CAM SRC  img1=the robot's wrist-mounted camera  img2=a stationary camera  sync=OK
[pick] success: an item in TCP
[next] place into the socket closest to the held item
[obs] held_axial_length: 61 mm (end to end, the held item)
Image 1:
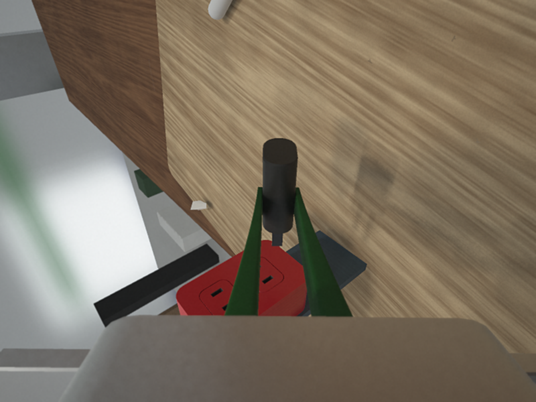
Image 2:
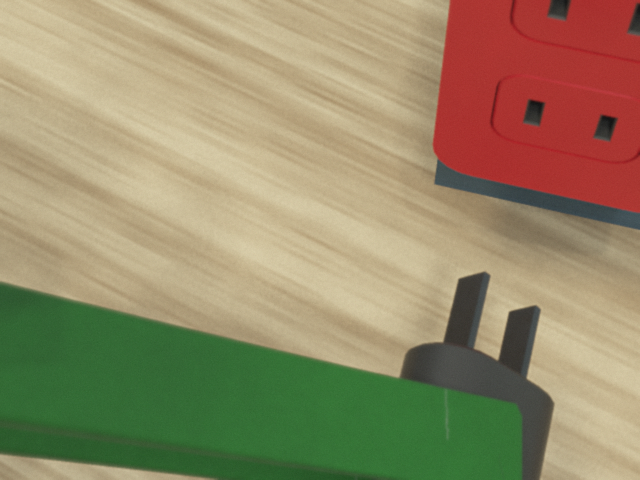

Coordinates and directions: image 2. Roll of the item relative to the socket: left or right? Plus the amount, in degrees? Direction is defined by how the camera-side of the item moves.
Right, 40°
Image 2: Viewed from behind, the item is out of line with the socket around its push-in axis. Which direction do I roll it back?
Counterclockwise
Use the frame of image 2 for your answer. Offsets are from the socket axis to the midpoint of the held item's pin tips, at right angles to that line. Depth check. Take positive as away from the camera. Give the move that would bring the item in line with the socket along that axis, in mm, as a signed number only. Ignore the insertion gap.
-8
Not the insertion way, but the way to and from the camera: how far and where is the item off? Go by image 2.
8 mm too far from the camera
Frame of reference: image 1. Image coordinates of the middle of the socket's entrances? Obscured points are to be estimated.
(261, 273)
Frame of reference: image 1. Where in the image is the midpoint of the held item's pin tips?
(276, 238)
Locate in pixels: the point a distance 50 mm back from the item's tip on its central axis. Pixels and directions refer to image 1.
(279, 169)
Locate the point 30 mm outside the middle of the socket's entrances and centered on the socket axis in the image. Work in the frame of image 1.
(261, 241)
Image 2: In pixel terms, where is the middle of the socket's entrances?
(569, 120)
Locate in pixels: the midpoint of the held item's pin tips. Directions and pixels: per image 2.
(500, 292)
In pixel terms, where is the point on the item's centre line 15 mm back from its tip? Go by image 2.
(482, 371)
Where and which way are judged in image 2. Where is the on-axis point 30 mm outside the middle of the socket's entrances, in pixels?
(538, 268)
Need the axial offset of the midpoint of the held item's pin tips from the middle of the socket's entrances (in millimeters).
32 mm
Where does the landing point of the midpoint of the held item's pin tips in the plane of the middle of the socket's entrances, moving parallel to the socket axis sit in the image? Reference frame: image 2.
(534, 138)
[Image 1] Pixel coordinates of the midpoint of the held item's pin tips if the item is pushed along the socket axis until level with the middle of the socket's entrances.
(275, 272)
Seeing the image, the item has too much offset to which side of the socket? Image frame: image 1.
The right
